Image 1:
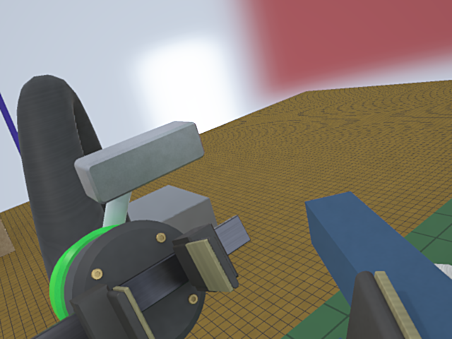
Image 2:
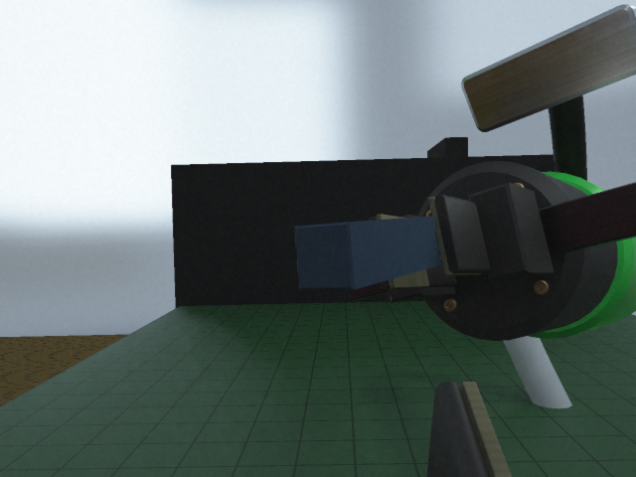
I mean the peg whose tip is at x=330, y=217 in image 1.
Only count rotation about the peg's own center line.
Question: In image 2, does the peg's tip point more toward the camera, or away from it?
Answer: toward

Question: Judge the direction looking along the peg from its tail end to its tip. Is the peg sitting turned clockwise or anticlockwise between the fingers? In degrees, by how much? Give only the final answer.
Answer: anticlockwise, 12°

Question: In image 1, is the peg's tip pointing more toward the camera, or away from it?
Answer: away

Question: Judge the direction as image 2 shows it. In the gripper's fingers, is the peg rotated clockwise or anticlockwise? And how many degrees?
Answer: clockwise, 12°

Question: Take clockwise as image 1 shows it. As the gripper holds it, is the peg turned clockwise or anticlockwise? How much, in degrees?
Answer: anticlockwise, 12°

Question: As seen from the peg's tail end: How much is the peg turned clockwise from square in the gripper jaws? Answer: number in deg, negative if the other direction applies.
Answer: -12
